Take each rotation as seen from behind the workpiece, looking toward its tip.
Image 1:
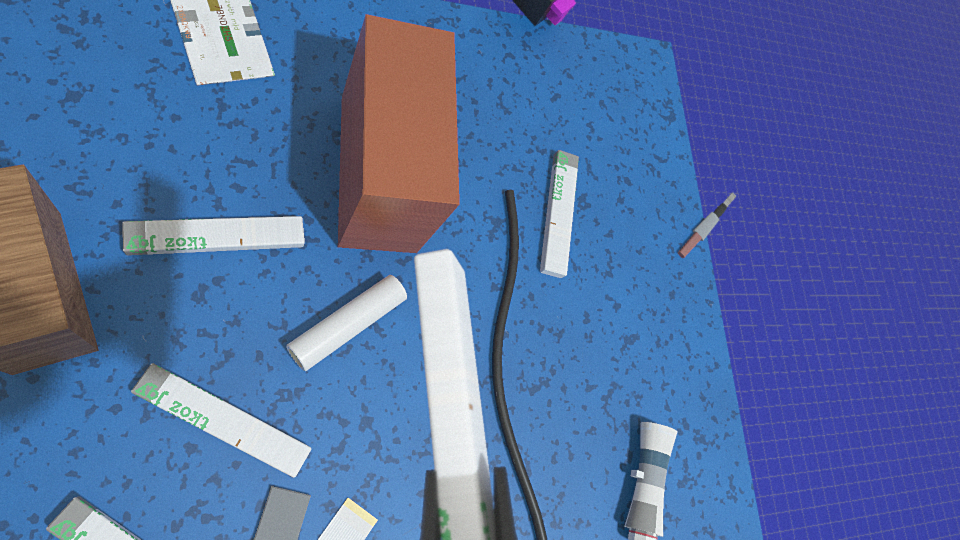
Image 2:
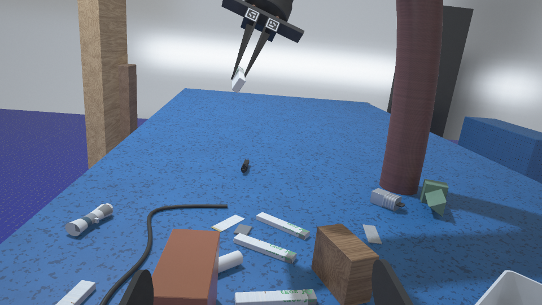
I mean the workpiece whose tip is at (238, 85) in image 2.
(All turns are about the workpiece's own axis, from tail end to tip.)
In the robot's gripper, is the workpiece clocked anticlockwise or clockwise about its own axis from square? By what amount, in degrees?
Anticlockwise, 11°
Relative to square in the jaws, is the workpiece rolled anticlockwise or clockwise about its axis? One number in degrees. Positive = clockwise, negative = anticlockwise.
-11
